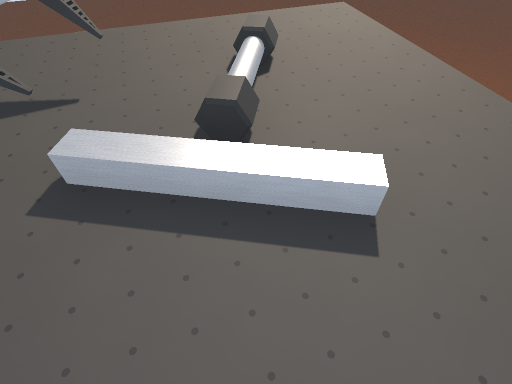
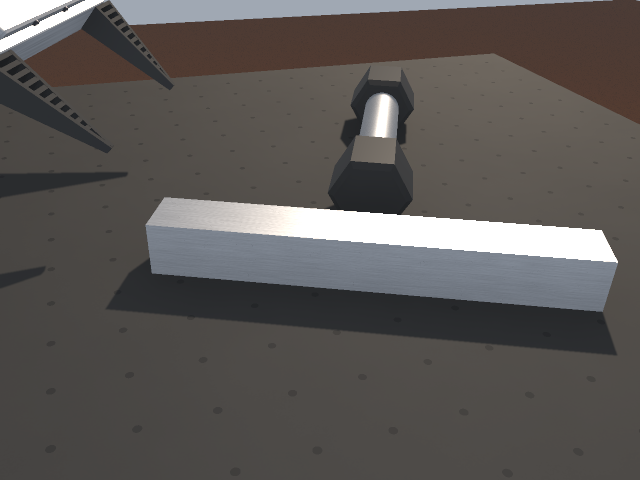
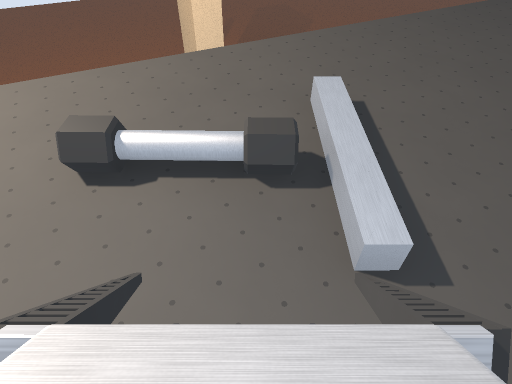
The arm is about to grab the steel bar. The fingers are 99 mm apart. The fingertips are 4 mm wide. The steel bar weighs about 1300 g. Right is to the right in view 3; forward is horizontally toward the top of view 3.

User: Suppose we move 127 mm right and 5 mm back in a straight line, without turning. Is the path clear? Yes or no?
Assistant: Yes
